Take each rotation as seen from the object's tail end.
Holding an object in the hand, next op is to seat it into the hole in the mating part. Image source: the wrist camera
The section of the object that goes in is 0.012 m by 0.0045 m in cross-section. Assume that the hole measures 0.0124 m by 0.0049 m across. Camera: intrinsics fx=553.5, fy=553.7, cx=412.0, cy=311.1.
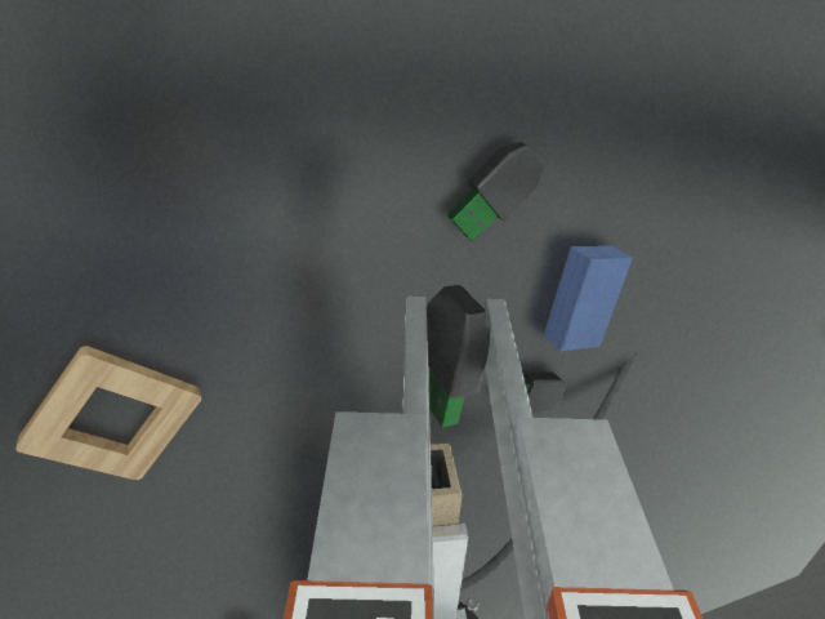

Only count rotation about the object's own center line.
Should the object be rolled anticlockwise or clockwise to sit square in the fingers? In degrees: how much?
Clockwise, 27°
